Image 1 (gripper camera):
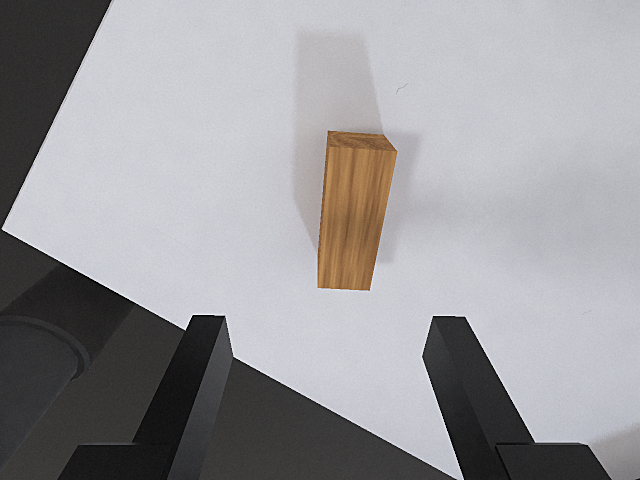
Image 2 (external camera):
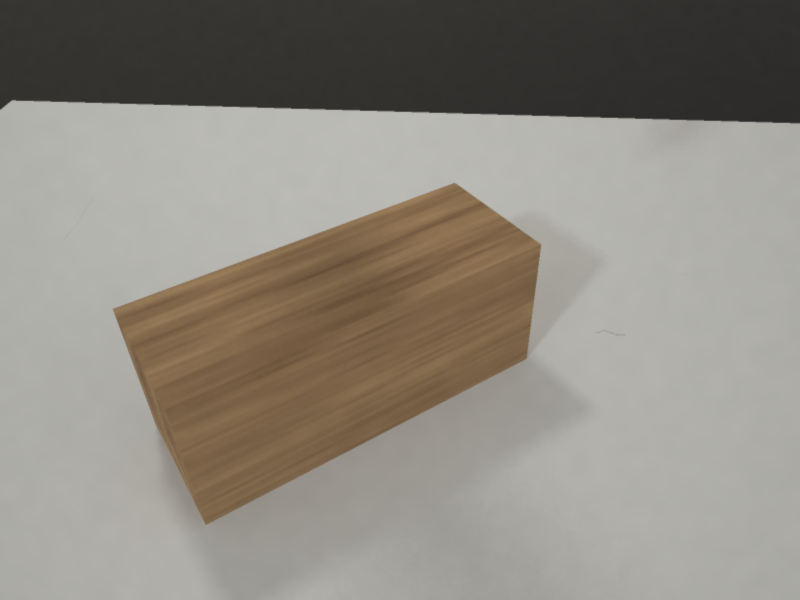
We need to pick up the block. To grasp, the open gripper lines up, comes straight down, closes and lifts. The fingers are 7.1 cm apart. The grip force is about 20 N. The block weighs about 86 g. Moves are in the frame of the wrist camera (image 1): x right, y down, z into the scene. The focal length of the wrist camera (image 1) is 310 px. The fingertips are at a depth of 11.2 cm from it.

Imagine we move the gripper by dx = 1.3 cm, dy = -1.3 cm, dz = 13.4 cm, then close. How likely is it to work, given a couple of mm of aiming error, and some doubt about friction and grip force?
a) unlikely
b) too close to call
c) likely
c

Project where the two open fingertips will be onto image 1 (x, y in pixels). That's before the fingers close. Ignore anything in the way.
(295, 267) and (385, 267)

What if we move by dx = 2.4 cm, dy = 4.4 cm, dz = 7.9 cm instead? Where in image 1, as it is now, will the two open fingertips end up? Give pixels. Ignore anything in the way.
(305, 368) and (421, 368)

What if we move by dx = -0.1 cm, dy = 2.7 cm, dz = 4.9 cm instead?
(256, 359) and (393, 359)
